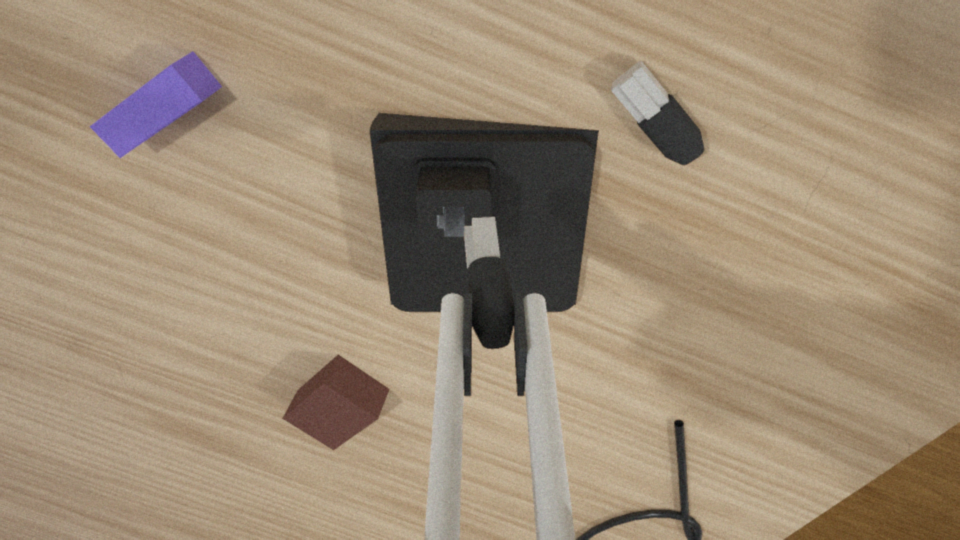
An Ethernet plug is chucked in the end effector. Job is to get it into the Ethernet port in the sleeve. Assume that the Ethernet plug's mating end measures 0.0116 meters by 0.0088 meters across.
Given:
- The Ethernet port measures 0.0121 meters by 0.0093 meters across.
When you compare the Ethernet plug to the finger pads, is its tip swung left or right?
Left
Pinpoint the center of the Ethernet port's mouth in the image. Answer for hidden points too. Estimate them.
x=454, y=222
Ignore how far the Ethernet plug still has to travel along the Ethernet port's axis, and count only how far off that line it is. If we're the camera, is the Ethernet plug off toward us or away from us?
toward us
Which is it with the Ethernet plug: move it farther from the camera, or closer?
Move it farther from the camera, 15.7 mm.
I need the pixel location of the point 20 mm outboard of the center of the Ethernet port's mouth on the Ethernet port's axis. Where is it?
x=452, y=257
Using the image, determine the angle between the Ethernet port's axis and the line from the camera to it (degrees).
34 degrees
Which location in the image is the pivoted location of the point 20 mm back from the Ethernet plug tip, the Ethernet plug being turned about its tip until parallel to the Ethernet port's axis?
x=483, y=272
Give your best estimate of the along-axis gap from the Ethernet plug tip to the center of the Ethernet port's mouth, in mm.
27.2 mm
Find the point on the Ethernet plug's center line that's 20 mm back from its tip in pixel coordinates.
x=489, y=285
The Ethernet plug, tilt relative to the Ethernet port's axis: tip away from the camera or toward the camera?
Toward
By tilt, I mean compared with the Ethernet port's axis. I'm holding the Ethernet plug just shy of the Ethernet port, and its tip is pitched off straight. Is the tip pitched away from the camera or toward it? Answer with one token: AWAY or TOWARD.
TOWARD
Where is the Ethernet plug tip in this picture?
x=482, y=230
